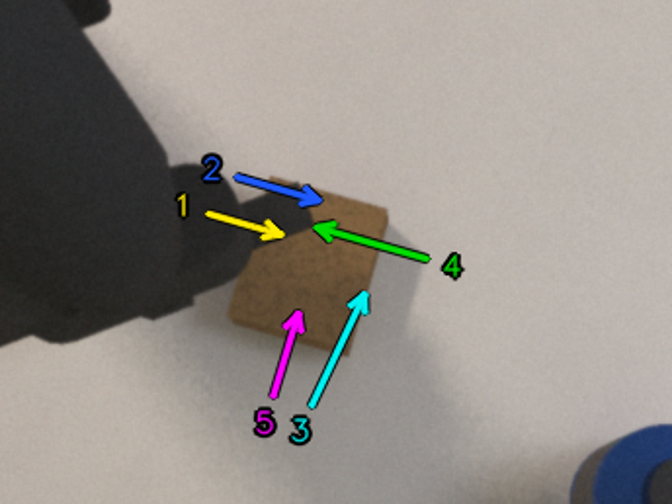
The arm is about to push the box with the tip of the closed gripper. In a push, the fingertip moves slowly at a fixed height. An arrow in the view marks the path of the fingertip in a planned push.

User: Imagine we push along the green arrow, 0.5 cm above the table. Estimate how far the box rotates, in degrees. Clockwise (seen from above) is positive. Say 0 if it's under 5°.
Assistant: -39
